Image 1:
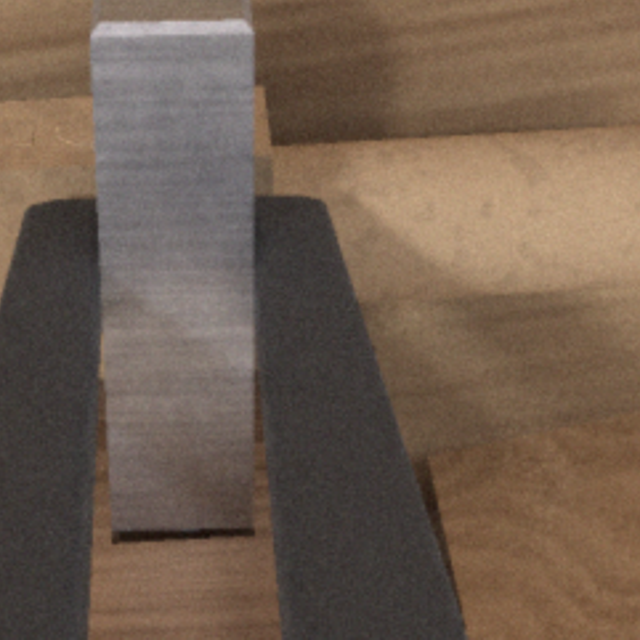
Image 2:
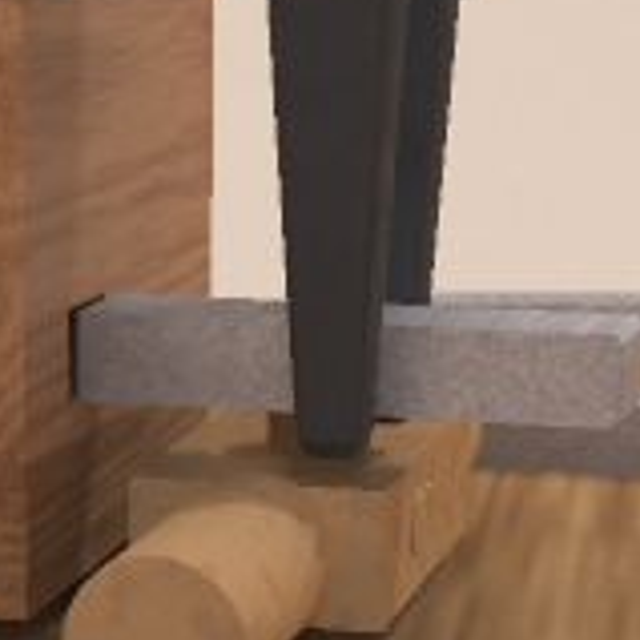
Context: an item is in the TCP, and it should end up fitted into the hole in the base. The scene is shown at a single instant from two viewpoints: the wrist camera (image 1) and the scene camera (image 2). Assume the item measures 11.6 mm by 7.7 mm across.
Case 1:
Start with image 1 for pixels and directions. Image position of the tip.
(181, 502)
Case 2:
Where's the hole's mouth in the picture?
(182, 506)
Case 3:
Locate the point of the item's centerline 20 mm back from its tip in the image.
(177, 307)
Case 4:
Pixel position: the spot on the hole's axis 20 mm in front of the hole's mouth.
(165, 311)
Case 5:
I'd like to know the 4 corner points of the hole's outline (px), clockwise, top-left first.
(113, 477), (249, 469), (254, 535), (111, 544)
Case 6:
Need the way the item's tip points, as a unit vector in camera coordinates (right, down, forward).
[0.02, 0.91, 0.41]
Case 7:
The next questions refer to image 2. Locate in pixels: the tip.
(91, 345)
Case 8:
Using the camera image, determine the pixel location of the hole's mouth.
(87, 345)
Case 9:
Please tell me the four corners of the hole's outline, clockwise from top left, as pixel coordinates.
(68, 310), (105, 291), (105, 379), (68, 402)
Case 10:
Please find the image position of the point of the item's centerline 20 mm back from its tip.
(315, 356)
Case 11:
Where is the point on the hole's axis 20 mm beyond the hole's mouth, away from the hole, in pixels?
(313, 355)
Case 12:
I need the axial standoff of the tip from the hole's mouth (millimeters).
0.4
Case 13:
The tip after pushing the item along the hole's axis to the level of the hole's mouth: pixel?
(87, 345)
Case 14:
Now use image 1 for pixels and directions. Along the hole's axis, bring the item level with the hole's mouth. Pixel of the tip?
(182, 506)
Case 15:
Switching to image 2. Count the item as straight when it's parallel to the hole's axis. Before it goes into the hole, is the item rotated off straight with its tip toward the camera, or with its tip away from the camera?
It's rotated with its tip away from the camera.
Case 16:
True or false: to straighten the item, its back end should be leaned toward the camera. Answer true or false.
false
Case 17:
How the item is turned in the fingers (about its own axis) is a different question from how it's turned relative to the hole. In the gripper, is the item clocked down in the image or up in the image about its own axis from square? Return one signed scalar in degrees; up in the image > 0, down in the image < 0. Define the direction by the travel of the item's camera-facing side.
0
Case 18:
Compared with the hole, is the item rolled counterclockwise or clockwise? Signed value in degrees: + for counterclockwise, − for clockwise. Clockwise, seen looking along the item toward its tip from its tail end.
0
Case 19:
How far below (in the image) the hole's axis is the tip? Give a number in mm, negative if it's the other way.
0.0
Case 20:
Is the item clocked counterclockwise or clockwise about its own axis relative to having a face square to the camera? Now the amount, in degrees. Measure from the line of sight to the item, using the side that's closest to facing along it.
9 degrees counterclockwise
